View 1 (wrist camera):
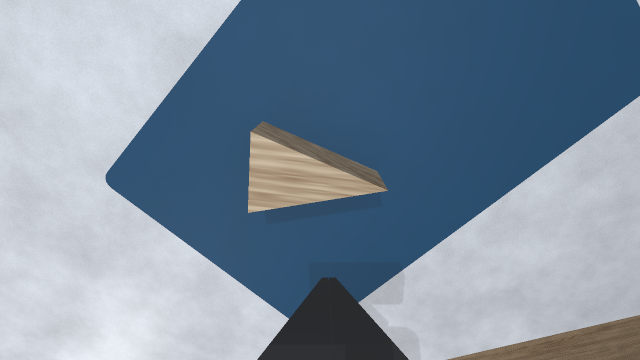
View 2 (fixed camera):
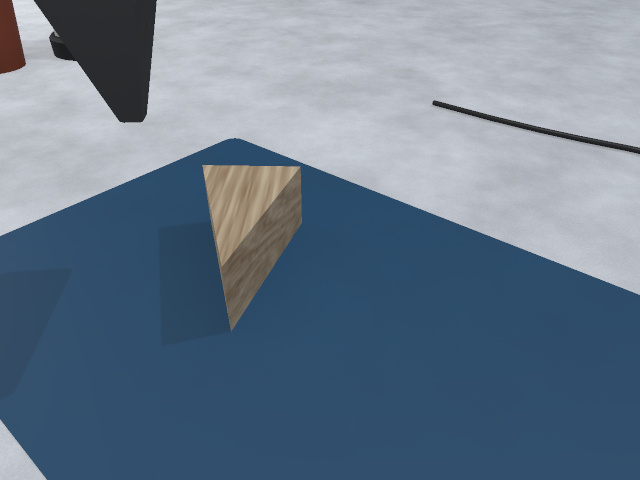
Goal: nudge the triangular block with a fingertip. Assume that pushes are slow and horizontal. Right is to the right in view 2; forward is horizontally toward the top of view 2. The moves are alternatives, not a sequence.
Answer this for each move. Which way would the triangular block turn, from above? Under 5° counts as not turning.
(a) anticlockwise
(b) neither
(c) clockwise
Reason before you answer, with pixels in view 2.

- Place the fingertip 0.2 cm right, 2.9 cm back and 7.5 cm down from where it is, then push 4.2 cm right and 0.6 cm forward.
Center of mass: (246, 223)
Path: (156, 316) to (255, 306)
Looking along the push, its line passes 4.6 cm right of the center of mass.
Pushing on the right turns it counterclockwise.
Answer: a

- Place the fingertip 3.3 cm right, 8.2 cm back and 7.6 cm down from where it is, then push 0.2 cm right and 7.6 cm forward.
Center of mass: (246, 223)
Path: (206, 429) to (240, 282)
The line of the push goes through the center of mass.
That leaves almost no lever to turn it.
Answer: b
